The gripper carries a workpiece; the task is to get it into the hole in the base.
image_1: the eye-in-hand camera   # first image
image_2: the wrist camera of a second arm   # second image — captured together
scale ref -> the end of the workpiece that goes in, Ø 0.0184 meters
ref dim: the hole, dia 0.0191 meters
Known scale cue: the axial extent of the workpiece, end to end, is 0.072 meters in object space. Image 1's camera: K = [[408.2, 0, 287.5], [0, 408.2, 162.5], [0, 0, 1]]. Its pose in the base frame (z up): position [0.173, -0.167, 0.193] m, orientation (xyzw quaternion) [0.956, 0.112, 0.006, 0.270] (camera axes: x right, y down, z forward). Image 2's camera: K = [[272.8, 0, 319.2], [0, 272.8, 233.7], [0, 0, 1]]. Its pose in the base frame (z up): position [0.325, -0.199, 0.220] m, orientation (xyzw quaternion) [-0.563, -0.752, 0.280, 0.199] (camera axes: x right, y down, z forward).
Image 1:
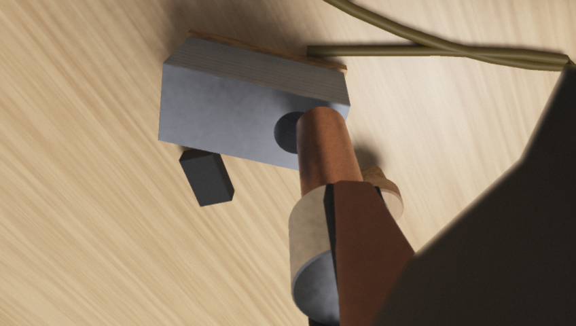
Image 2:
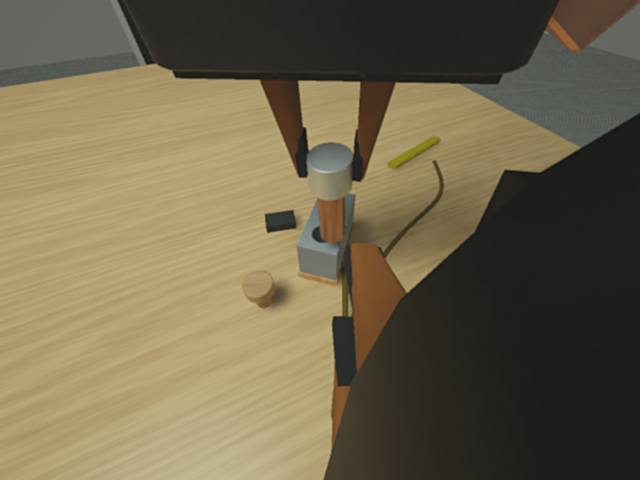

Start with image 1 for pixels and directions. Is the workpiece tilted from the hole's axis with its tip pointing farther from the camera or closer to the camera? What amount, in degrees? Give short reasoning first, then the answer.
Tip at (320, 129)
30 mm back along its center line: (330, 177)
If it were straight, that would be at (322, 174)
The difference has a component of 3.1 px farther from the camera
At about 2.78 px/mm, that's 3.1 / 2.78 = 1.1 mm
Its tail end leans asin(1.1 / 30) = 2° that way, so its tip points closer to the camera
=> 2° closer
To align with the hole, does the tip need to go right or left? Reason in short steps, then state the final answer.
Tip at (320, 129), hole at (297, 133)
Gap along the axis ≈ 12.0 mm
Pushed straight in, it lands at (320, 115)
Its miss has a component of 22.4 px right
Scale that way ≈ 2.53 px/mm
Offset = 22.4 / 2.53 = 8.9 mm
=> Left
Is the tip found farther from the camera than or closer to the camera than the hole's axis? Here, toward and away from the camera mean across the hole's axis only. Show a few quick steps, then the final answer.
Image 1: tip at (320, 129), hole at (297, 133)
Image 2: tip at (332, 233), hole at (323, 234)
Let g be the gap along the axis, d the offset away from image 1's camera, and s the offset to the right in image 1
s ≈ 8.8 mm
In image 1 it looks -1.9 mm out along the axis: 0.45 g + 0.89 d - 0.05 s = -1.9
In image 2 it looks 0.7 mm out along the axis: 0.64 g + 0.04 d - 0.76 s = 0.7
Solving: g = 12.0 mm, d = -7.7 mm
=> Closer
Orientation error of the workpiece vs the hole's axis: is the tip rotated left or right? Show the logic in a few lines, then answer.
Tip at (320, 129)
30 mm back along its center line: (330, 177)
If it were straight, that would be at (322, 174)
The difference has a component of 7.4 px right
At about 3.32 px/mm, that's 7.4 / 3.32 = 2.2 mm
Its tail end leans asin(2.2 / 30) = 4° that way, so its tip points left
=> Left
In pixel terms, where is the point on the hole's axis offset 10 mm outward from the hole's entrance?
(296, 145)
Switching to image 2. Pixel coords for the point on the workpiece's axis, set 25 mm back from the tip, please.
(331, 211)
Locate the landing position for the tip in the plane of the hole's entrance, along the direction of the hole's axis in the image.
(332, 242)
